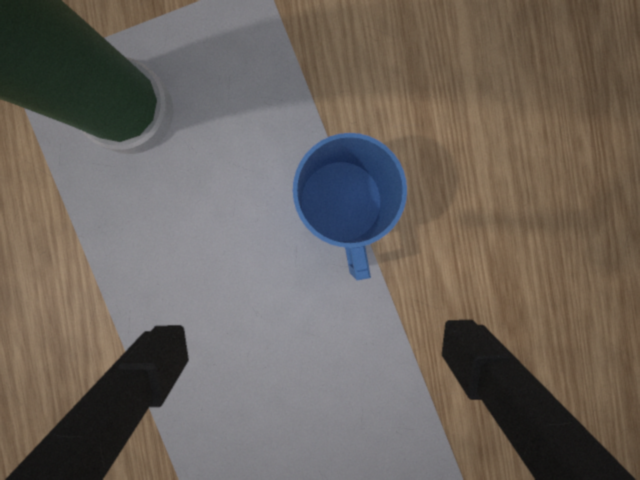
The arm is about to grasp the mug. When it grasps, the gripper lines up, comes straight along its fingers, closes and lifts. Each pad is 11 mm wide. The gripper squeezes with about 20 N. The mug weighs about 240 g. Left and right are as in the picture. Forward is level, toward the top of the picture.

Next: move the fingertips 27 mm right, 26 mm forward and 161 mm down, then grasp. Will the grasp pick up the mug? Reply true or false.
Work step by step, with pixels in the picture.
Open fingertips: (296, 247) and (396, 245)
Their height above the table: 60 mm
Way in: clear.
The fingers overlap it by 21 mm from their tips.
Width at the pads: 44 mm
Once gripped, the pads press on it head-on.
Weight: about 240 g
Center of mass: (345, 204)
The pads can hold that.
Answer: true

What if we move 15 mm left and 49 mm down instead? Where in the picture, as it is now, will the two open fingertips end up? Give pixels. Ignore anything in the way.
(197, 308) and (371, 305)

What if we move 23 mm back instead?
(187, 412) and (442, 406)
